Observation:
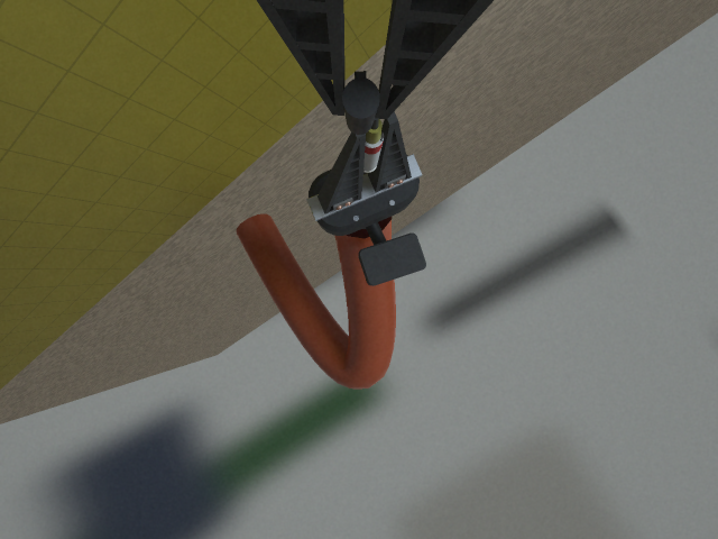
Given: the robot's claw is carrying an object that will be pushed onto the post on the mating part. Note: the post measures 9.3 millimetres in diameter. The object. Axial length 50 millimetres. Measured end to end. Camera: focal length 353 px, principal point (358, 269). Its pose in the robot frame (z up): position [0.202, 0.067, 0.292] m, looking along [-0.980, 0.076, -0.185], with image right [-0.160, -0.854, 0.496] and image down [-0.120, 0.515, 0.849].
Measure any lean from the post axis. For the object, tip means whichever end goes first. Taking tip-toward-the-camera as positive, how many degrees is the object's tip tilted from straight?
-15.8 degrees

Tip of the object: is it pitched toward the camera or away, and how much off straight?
Away, 15.8°

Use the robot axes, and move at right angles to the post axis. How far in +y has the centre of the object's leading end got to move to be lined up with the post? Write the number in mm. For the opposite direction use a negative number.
-8.3

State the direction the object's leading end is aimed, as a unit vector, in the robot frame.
[-0.91, -0.05, -0.40]

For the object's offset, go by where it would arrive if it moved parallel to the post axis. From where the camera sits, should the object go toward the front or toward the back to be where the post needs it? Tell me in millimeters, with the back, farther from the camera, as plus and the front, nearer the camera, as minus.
+4.4 mm

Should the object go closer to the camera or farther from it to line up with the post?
Farther
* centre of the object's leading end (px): (359, 120)
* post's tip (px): (375, 117)
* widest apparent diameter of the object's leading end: 29 px
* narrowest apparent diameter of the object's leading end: 26 px
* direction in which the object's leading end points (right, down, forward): [-0.01, -0.26, 0.97]
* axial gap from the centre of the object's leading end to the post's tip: 3.6 mm
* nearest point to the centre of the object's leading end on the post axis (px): (376, 113)
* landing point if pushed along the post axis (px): (359, 124)
